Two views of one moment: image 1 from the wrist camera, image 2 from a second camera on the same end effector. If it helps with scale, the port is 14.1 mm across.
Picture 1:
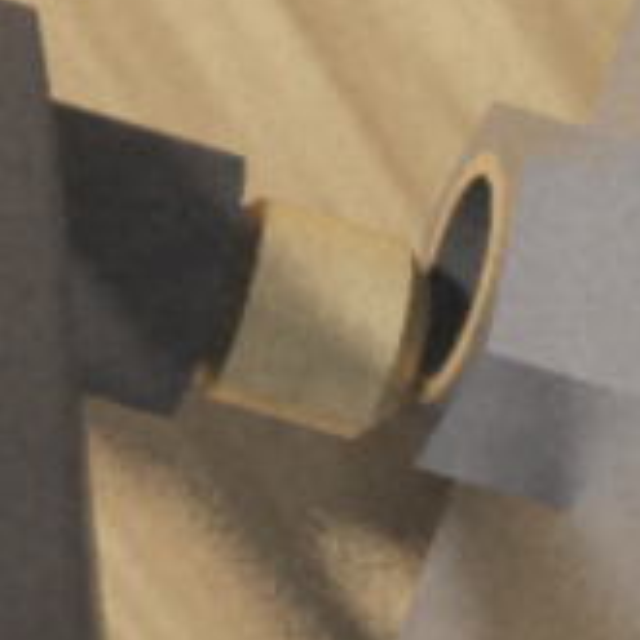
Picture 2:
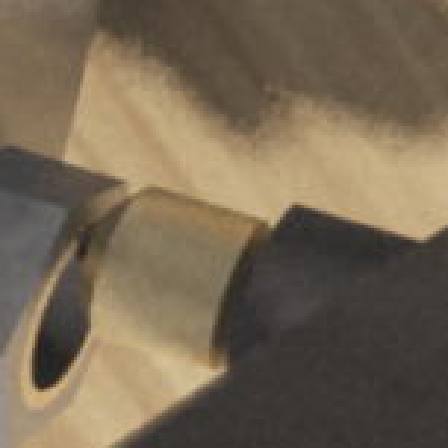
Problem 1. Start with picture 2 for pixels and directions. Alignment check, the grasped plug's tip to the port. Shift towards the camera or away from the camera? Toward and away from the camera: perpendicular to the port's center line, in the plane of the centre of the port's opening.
Away
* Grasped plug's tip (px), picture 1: (405, 345)
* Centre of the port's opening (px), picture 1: (454, 275)
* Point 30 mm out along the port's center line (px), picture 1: (17, 144)
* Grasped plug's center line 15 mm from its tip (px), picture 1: (190, 281)
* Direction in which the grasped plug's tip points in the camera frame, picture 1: [0.95, 0.29, 0.06]
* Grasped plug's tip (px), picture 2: (104, 254)
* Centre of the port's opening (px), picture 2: (71, 313)
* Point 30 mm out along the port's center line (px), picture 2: (409, 413)
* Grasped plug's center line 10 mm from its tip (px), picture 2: (219, 288)
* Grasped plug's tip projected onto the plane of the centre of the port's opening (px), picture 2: (89, 249)
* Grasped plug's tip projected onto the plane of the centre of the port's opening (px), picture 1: (424, 351)
